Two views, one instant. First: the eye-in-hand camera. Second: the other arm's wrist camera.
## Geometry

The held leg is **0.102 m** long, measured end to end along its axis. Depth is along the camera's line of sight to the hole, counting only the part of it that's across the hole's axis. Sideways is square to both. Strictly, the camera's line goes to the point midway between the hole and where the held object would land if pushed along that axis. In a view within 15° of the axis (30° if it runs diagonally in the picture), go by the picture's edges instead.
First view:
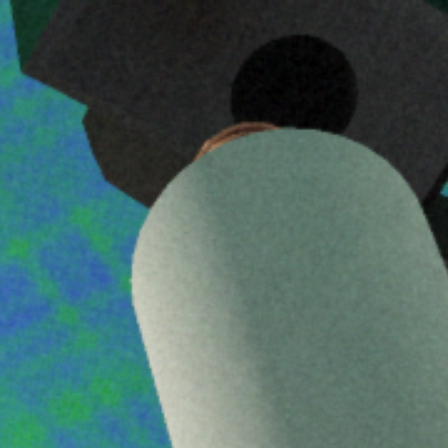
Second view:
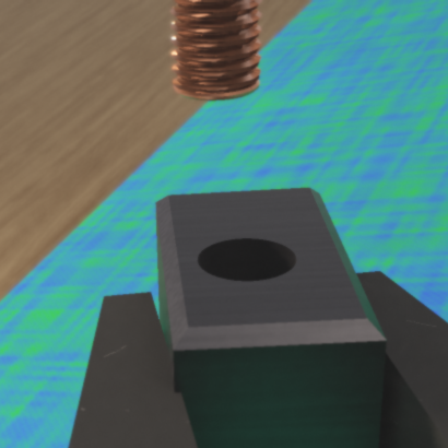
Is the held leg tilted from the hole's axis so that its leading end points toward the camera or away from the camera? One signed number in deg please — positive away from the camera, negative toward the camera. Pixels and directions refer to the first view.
0.0

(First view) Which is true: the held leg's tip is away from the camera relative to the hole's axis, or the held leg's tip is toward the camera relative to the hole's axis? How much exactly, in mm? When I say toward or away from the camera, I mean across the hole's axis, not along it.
toward, 3 mm
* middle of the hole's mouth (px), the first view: (294, 97)
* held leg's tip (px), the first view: (249, 176)
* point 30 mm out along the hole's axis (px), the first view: (347, 231)
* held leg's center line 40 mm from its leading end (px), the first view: (322, 394)
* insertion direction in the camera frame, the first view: [-0.06, -0.55, 0.83]
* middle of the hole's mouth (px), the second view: (246, 259)
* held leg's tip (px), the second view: (216, 88)
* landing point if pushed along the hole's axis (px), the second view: (217, 239)
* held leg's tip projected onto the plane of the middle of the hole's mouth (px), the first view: (222, 97)
